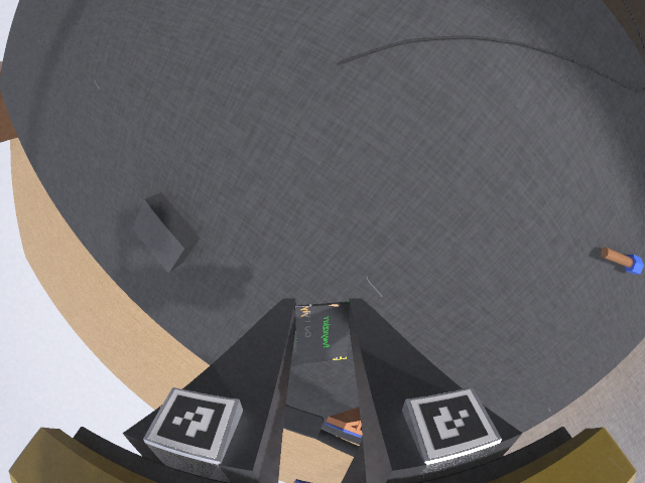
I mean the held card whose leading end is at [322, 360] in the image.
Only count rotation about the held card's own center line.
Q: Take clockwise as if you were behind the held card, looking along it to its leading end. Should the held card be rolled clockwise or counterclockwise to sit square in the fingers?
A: clockwise
